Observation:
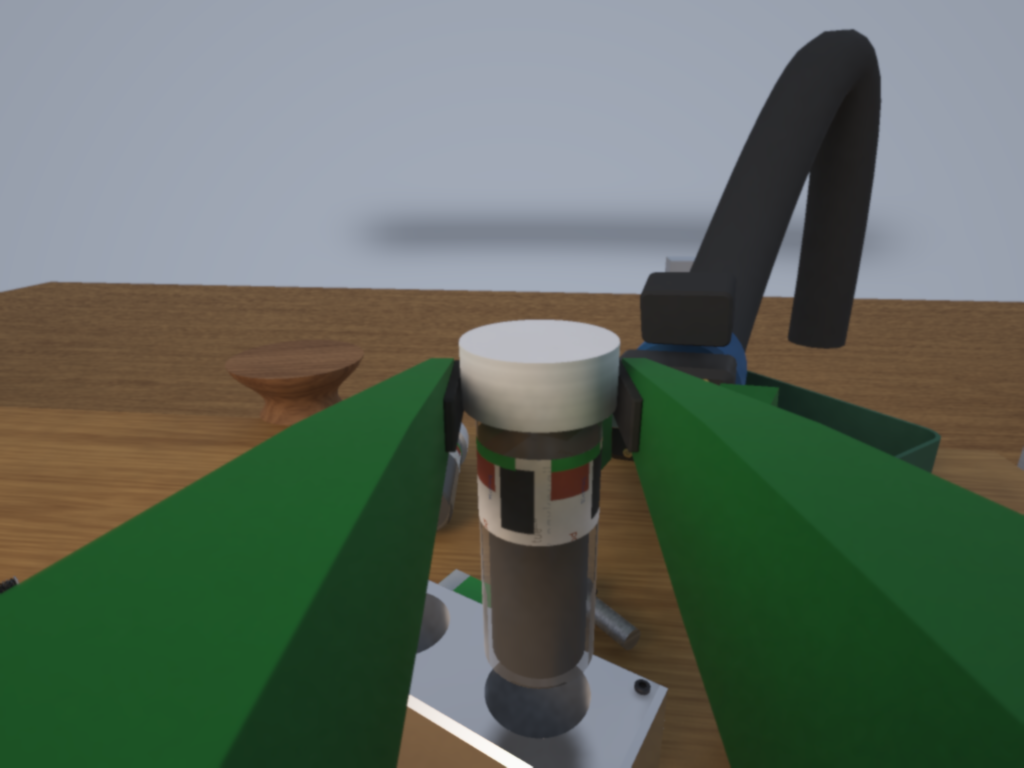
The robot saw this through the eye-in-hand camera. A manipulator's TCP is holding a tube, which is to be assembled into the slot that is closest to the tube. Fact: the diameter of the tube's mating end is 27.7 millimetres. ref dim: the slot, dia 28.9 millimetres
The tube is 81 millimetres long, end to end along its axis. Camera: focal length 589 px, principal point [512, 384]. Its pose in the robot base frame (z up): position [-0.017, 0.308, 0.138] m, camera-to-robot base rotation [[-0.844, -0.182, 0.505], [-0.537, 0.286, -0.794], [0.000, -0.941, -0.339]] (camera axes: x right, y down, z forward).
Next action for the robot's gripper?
Shift the tube 3.6 mm farther from the camera. Then guide it straight in.

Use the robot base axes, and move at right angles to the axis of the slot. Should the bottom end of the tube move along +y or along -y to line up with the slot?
-y

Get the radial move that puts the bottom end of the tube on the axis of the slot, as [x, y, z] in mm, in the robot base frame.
[1.8, -3.1, 0.0]

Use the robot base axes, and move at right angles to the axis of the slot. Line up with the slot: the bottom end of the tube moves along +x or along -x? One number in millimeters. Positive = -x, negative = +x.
-1.8

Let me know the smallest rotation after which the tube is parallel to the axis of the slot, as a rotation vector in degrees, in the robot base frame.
[0, -1, 0]

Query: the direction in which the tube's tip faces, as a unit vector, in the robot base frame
[-0.01, -0.01, -1.00]
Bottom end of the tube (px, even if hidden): [538, 647]
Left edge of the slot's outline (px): [484, 687]
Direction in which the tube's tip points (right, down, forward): [0.01, 0.94, 0.34]
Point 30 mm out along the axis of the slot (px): [539, 600]
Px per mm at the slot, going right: 3.7
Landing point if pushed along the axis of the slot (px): [537, 701]
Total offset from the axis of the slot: 3.6 mm
